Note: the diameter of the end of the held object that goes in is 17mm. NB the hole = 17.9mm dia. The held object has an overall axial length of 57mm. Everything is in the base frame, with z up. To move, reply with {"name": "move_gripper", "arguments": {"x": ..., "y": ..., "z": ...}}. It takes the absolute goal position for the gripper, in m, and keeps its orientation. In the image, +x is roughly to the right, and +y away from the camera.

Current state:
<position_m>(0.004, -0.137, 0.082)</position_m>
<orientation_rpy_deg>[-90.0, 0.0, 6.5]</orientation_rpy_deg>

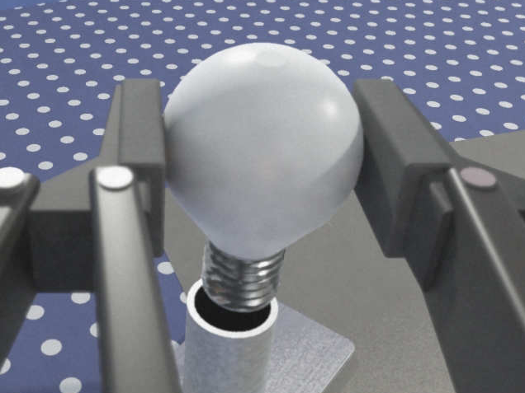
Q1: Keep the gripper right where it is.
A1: {"name": "move_gripper", "arguments": {"x": 0.004, "y": -0.137, "z": 0.082}}

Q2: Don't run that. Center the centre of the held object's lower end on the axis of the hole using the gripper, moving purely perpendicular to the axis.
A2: {"name": "move_gripper", "arguments": {"x": 0.003, "y": -0.133, "z": 0.082}}
